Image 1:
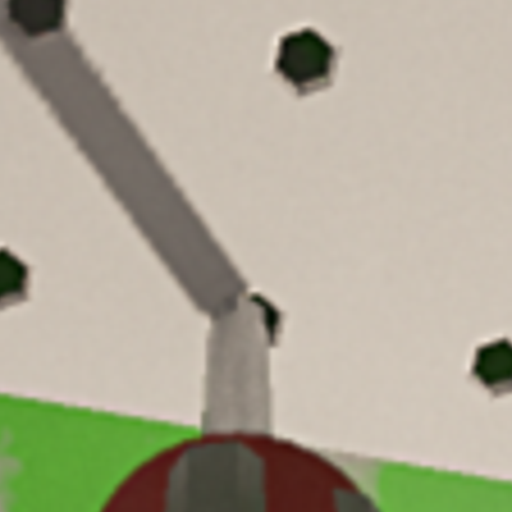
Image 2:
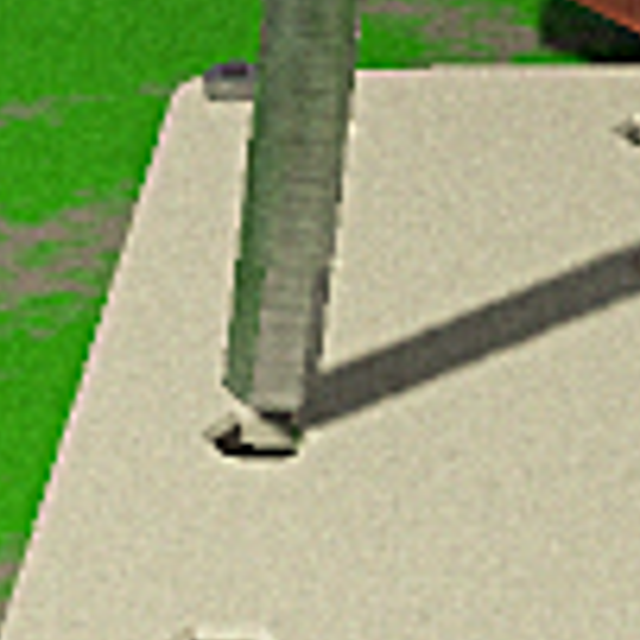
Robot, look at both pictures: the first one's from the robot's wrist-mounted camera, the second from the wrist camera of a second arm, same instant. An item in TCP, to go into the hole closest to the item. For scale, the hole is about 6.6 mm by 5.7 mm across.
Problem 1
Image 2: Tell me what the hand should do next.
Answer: Swing the item's back end 8.5 deg left, pivoting on its tip. Roll it 10.6 deg clockwise, as seen from its back end. Shift the item 1 mm left and 2 mm towards the camera. Then push it straight in.
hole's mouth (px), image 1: [251, 322]
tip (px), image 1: [237, 321]
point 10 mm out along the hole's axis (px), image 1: [252, 356]
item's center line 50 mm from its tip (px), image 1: [237, 444]
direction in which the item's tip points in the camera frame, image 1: [0.00, -0.39, 0.92]
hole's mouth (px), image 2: [260, 433]
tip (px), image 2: [269, 395]
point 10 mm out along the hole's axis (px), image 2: [253, 290]
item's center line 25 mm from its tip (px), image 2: [310, 32]
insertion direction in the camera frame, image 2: [0.06, 0.97, 0.22]
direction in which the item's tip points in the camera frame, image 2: [-0.09, 0.97, 0.21]
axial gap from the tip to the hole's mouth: 2 mm
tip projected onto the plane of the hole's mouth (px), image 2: [270, 421]
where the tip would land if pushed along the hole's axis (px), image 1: [237, 315]
